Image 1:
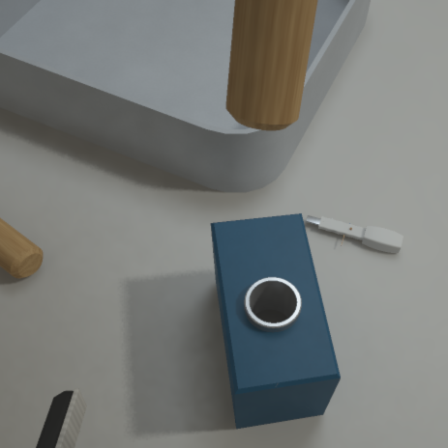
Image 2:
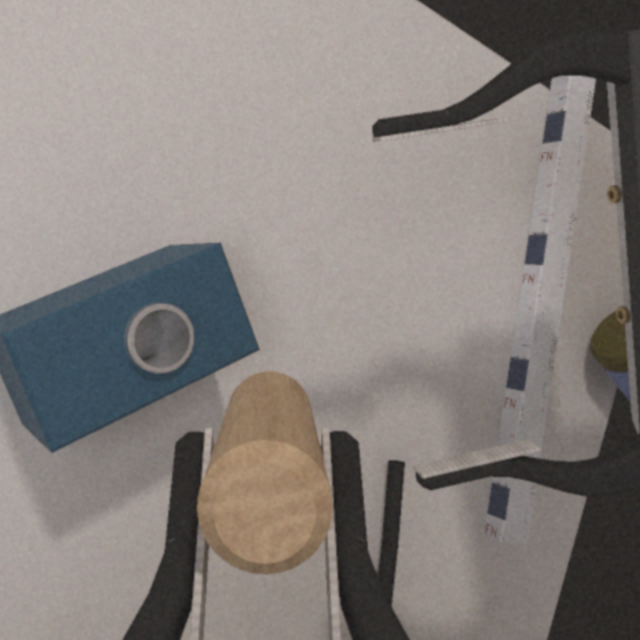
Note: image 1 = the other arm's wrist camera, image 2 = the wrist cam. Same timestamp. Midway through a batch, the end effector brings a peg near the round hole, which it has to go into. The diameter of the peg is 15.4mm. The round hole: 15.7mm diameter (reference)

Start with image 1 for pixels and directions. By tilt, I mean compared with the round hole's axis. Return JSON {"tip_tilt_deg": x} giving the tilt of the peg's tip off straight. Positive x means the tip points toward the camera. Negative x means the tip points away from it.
{"tip_tilt_deg": 26.9}

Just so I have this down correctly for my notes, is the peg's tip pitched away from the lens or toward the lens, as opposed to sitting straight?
Toward

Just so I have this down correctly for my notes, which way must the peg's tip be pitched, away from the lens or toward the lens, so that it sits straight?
Away

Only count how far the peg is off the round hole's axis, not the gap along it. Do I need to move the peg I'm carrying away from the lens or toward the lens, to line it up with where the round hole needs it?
I need to move it toward the lens.

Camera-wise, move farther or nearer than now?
Nearer

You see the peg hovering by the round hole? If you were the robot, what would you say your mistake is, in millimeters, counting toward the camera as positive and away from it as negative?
-5 mm

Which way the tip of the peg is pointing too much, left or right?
It points too much to the left.

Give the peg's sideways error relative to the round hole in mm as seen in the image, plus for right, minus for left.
-6 mm

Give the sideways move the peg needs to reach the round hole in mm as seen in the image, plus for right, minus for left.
+6 mm
